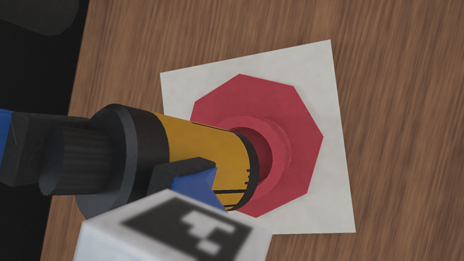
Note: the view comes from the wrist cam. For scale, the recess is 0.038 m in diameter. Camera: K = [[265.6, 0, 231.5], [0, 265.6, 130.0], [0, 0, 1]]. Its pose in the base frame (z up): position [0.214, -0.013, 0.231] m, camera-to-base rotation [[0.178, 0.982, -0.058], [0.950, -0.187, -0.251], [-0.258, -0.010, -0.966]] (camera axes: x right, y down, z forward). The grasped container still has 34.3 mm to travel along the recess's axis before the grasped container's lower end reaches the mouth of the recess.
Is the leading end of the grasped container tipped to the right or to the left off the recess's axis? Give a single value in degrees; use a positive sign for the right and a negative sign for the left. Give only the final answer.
24

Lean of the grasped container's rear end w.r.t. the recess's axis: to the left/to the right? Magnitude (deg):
24° left

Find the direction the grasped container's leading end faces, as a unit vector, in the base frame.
[0.22, 0.38, -0.90]

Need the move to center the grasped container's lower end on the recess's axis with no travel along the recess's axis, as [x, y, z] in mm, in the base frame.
[-3.0, -1.7, 0.0]

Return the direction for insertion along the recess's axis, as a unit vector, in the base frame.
[0.00, 0.00, -1.00]

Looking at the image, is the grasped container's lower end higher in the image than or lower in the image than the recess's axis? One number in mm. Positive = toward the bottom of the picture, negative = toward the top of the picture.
2.6

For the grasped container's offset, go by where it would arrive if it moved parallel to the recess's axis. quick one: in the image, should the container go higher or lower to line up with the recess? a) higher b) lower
a

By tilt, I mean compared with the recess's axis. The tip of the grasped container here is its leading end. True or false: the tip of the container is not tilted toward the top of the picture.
True

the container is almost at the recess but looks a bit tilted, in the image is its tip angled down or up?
its tip is angled down.

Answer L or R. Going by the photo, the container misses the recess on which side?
R

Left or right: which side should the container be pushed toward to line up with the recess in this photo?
left
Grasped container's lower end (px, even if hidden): [229, 170]
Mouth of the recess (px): [241, 158]
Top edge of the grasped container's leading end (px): [232, 136]
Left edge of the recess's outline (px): [211, 157]
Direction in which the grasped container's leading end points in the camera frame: [0.63, 0.15, 0.76]
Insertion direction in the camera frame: [0.26, 0.01, 0.97]
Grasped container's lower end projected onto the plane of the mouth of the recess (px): [244, 162]
